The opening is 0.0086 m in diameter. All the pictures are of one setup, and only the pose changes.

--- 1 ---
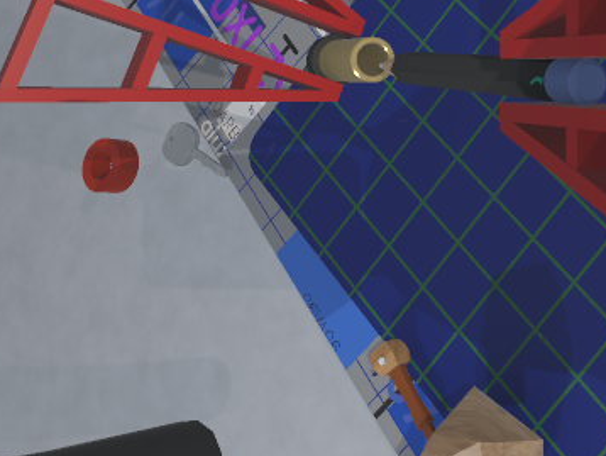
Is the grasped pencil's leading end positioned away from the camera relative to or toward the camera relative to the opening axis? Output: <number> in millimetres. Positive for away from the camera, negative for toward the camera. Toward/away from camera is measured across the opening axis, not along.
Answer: 0.0
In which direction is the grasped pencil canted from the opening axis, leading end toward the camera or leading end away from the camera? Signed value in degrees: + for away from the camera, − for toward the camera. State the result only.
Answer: 0
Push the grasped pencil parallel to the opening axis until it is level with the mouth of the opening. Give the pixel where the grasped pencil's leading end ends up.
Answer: x=373, y=65
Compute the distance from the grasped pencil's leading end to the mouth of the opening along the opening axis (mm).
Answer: 4.8

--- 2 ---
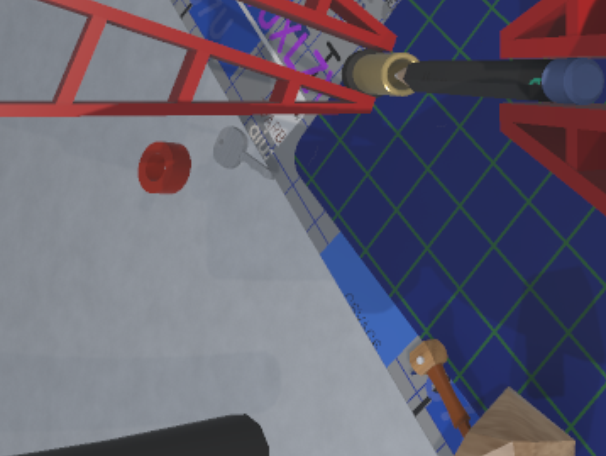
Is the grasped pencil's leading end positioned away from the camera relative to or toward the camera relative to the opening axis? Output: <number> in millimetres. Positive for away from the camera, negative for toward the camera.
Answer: -5.8
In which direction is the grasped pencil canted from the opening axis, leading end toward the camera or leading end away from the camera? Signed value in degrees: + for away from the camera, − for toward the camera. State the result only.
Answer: 0
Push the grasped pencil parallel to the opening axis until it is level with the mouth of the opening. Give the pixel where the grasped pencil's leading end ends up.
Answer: x=382, y=75
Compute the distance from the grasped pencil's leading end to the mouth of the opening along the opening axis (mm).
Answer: 10.6

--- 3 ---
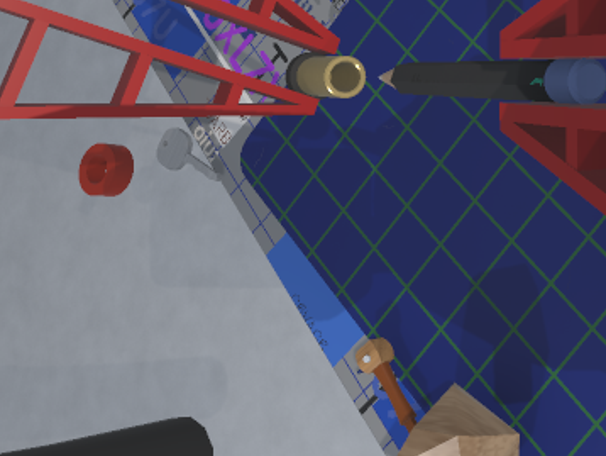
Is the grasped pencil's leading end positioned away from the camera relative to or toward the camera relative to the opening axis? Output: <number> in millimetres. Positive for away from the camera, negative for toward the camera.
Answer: 0.0
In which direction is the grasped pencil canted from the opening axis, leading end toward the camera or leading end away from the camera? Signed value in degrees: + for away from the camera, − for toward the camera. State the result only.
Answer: 0
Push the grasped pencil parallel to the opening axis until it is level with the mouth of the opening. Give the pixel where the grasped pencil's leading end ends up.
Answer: x=345, y=76
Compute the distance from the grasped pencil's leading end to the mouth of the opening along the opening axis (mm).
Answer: 25.7

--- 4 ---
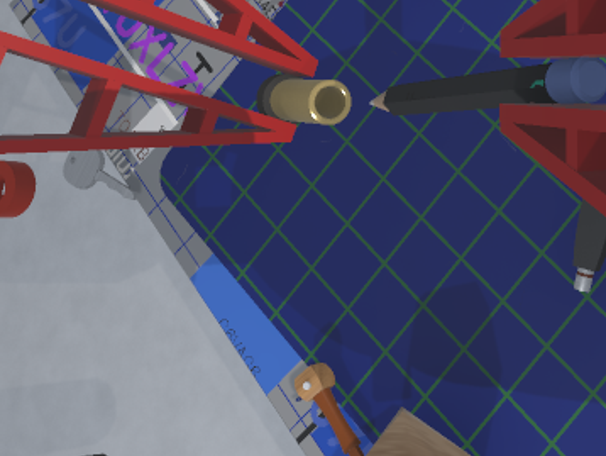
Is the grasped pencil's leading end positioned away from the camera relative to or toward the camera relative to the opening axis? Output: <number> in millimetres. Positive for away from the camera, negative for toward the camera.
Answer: 3.5
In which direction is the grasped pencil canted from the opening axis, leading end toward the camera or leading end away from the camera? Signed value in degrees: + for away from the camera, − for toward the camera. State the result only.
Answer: 5
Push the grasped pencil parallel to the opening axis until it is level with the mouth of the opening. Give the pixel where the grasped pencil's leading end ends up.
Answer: x=343, y=101
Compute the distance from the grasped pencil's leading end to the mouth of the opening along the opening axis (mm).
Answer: 15.7
